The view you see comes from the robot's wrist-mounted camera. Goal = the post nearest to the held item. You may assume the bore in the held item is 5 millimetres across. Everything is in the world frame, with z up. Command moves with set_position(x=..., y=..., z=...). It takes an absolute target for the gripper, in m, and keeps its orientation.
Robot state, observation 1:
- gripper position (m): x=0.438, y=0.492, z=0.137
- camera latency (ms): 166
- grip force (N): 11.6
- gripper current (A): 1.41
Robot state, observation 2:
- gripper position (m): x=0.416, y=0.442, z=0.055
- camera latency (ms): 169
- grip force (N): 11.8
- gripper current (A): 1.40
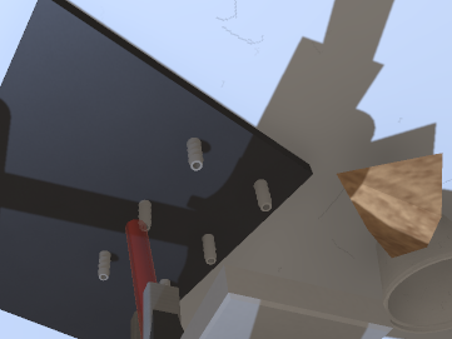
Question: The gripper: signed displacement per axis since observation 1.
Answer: x=-0.022, y=-0.050, z=-0.082
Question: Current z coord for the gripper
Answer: 0.055 m
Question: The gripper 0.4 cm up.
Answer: set_position(x=0.416, y=0.442, z=0.059)
